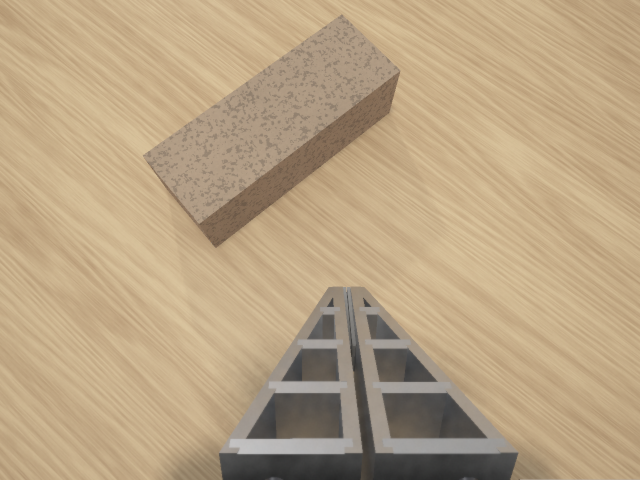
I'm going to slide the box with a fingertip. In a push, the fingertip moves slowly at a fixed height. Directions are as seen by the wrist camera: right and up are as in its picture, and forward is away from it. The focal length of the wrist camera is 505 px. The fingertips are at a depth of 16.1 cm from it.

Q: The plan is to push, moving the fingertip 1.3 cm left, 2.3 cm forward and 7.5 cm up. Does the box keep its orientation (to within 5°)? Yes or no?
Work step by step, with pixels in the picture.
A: The push goes from (346, 299) to (306, 86).
In the picture, it goes mostly up.
The center of mass is at (278, 132). Projected to the push's height, it's at (276, 118).
The push's line passes right of the center of mass.
Pushing up, right of the center of mass, turns it counterclockwise.
Answer: No

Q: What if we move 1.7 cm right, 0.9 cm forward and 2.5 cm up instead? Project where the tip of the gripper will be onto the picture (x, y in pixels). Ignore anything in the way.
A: (396, 220)

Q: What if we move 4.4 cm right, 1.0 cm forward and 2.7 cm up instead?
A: (474, 215)

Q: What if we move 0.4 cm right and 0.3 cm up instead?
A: (359, 288)

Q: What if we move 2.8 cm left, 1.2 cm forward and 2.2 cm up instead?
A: (263, 231)
